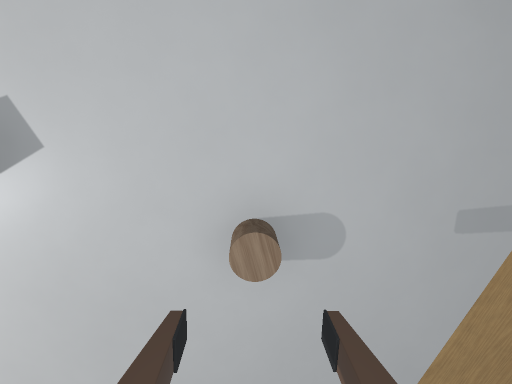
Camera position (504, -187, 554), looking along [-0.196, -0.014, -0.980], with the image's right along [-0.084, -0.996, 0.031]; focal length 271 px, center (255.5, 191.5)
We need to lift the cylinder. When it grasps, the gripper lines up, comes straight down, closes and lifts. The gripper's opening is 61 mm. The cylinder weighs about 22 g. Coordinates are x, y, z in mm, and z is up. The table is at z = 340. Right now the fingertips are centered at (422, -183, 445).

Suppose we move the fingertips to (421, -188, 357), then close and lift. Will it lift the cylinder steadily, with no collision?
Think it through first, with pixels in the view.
Open fingertips: (218, 247) and (297, 248)
Their height above the table: 17 mm
Way in: clear.
The fingers overlap it by 16 mm from their tips.
Width at the pads: 37 mm
Once gripped, the pads press on it head-on.
Weight: about 22 g
Center of mass: (254, 248), 0 mm horizontally from the middle of where it's gripped
The pads can hold that.
Answer: Yes.
